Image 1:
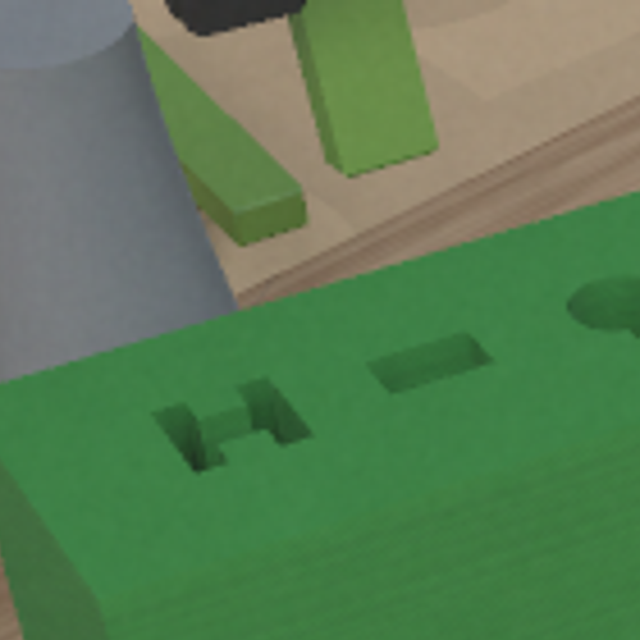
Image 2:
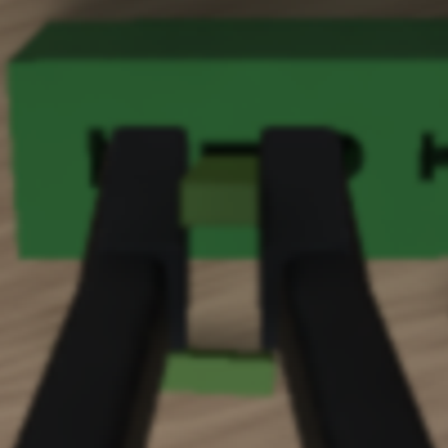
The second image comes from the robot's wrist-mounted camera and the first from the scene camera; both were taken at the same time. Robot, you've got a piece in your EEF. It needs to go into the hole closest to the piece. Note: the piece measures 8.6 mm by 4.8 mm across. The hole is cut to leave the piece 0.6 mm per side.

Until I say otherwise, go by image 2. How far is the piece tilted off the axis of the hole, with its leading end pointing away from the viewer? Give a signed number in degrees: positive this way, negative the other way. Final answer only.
+12

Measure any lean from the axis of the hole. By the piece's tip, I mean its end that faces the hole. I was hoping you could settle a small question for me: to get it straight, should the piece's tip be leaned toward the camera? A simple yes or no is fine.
Yes

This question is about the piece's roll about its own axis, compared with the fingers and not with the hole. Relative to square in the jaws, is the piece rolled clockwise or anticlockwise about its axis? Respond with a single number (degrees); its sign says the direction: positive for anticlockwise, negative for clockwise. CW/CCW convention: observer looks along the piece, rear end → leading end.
0

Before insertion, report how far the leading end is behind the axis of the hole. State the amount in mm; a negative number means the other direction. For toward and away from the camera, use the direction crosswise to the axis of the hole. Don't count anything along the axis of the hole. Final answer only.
-3

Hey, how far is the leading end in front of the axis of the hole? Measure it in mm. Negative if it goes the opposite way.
+3

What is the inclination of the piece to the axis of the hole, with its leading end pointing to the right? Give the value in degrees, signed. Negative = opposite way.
+1

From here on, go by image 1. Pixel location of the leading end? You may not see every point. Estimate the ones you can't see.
(384, 159)

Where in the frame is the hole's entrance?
(429, 362)

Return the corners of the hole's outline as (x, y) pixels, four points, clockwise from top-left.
(363, 362), (467, 330), (494, 362), (390, 395)

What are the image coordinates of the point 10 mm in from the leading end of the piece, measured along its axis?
(353, 43)

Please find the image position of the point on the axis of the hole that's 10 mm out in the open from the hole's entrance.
(411, 261)

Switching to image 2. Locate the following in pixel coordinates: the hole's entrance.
(229, 157)

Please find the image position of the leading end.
(228, 172)

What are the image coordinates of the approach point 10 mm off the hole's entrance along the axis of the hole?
(228, 174)

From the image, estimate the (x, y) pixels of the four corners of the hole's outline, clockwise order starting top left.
(199, 140), (258, 140), (258, 174), (200, 175)

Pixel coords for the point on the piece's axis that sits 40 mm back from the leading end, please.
(221, 197)

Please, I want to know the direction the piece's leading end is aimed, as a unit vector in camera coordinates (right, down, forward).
[0.03, -0.08, 1.00]

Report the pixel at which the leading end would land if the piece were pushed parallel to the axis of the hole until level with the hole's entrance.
(229, 141)

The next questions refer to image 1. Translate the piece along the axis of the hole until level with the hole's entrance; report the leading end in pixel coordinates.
(417, 346)
